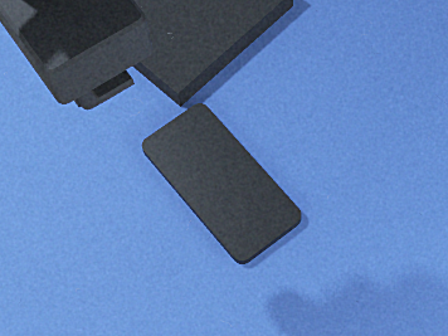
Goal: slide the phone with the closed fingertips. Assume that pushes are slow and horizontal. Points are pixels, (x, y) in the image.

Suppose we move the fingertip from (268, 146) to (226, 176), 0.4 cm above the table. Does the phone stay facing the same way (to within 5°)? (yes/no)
yes
